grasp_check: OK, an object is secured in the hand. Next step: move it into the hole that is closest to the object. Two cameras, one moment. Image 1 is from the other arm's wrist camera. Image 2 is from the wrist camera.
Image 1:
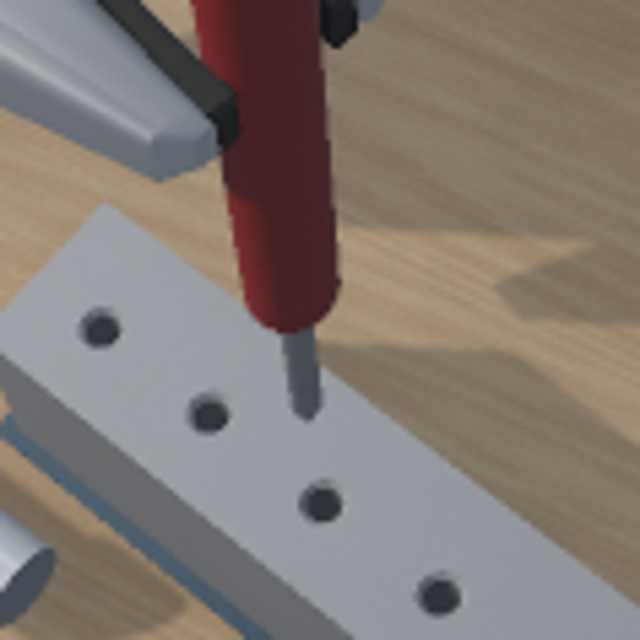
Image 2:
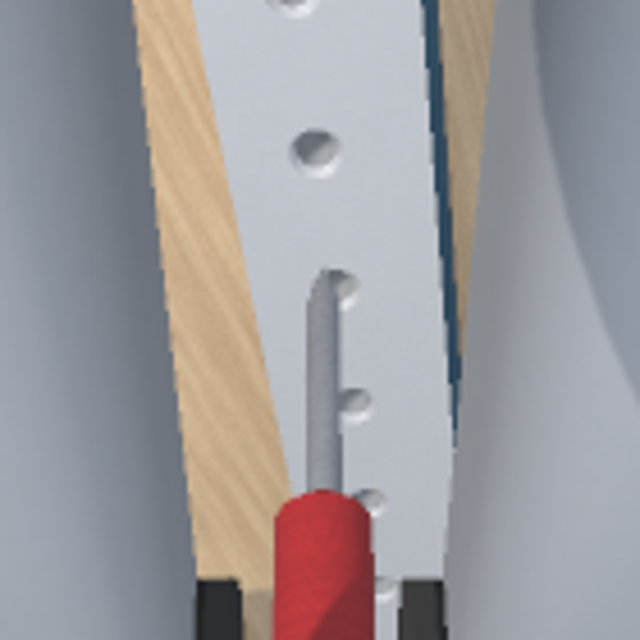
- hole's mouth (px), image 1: (324, 502)
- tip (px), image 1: (308, 420)
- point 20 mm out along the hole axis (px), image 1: (315, 415)
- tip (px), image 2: (323, 268)
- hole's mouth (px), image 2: (316, 154)
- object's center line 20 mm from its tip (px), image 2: (324, 443)
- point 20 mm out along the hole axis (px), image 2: (325, 299)
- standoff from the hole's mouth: 17.3 mm
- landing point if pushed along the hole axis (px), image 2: (316, 143)
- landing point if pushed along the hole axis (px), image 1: (317, 495)

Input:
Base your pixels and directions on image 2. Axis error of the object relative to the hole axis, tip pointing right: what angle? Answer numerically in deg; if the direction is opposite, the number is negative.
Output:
2

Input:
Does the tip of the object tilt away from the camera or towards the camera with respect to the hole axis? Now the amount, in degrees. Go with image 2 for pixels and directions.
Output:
2° towards

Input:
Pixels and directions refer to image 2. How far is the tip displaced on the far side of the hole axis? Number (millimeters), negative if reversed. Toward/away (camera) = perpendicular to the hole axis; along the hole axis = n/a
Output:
-1.1

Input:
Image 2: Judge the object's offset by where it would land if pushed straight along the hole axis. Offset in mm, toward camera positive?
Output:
1.1 mm
